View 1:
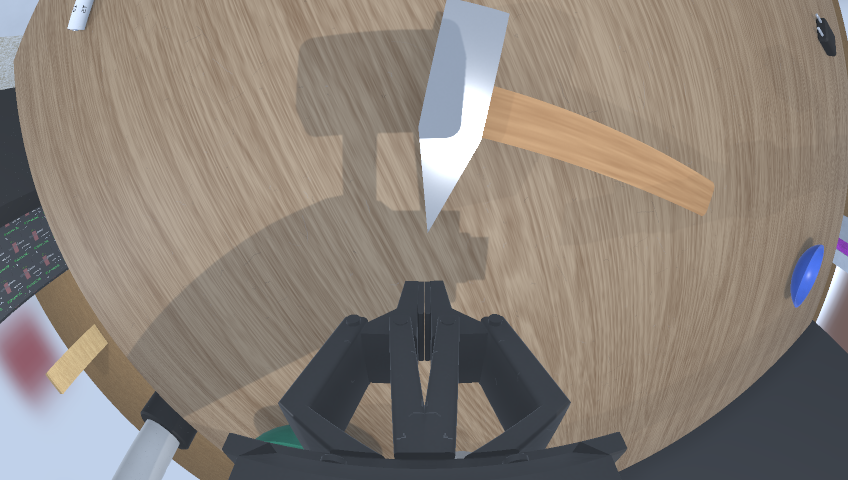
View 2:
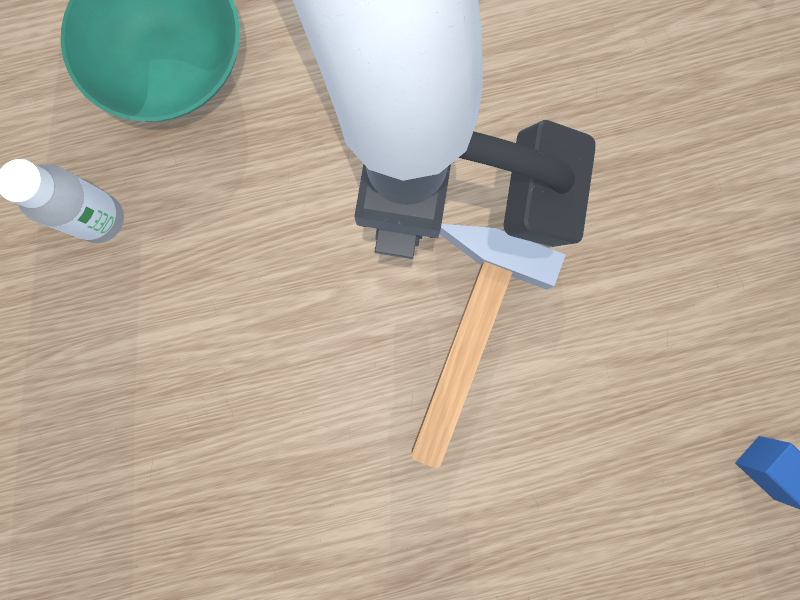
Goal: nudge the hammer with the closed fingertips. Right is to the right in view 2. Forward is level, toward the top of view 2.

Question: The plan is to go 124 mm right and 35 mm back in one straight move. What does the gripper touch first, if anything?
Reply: Nothing
